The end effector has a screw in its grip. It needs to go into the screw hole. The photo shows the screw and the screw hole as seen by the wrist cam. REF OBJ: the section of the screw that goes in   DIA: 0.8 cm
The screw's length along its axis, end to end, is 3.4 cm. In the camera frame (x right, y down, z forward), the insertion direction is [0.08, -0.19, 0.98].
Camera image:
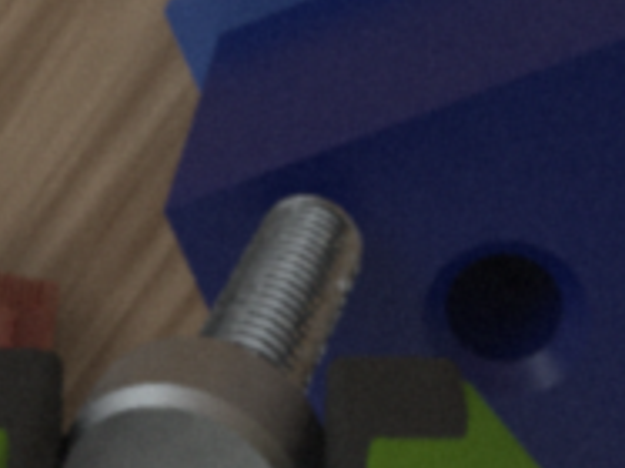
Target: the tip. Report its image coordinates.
[312, 242]
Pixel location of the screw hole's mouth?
[506, 319]
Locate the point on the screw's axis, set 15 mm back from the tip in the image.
[261, 342]
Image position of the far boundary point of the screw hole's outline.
[508, 374]
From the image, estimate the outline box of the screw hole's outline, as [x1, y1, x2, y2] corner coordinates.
[446, 263, 566, 374]
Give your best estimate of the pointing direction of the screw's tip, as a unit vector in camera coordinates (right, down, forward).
[0.26, -0.24, 0.93]
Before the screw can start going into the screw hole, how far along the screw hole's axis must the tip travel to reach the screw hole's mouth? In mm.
2.2 mm
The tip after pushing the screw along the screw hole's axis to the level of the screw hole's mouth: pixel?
[313, 230]
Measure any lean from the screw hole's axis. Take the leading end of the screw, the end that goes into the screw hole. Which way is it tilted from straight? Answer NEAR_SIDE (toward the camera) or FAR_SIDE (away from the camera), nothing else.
NEAR_SIDE
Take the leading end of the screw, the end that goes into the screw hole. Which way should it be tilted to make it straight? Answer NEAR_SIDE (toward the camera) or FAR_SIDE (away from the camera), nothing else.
FAR_SIDE
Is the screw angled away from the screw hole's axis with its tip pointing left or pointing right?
Right
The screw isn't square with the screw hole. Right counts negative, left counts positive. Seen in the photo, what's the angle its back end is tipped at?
11°
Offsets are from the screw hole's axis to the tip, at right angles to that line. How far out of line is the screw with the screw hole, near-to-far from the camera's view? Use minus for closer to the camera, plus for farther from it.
-7.8 mm
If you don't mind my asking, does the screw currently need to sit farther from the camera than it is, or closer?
farther
